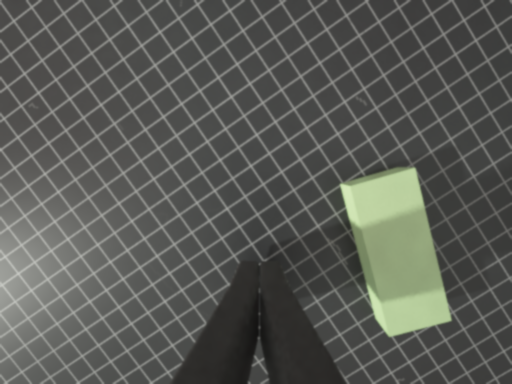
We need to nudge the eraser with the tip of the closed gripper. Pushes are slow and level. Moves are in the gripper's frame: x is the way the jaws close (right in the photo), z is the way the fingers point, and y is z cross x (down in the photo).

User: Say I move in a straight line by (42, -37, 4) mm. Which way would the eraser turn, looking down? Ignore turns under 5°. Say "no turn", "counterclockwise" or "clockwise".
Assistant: clockwise
